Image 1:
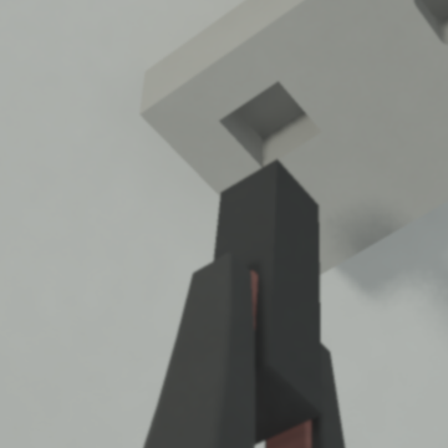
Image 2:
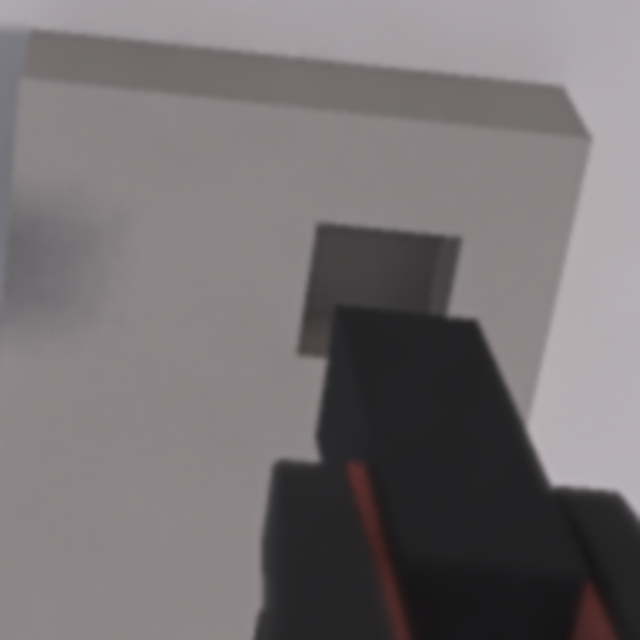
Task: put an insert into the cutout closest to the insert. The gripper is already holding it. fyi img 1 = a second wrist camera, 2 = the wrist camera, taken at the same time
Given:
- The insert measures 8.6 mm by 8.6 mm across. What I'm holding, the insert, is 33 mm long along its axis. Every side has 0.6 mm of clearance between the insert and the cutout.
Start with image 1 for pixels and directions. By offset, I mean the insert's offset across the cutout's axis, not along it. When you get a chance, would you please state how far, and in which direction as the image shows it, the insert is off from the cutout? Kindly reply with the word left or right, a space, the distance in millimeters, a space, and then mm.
left 1 mm

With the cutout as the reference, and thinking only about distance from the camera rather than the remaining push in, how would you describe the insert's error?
Further from the camera than the target

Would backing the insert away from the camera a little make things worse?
Yes

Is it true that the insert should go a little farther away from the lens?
No

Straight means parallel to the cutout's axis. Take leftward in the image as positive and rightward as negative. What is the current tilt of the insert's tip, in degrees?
-3.4°

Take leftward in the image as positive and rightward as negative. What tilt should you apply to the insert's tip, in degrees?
3.4°

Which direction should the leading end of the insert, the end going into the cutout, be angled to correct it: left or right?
left
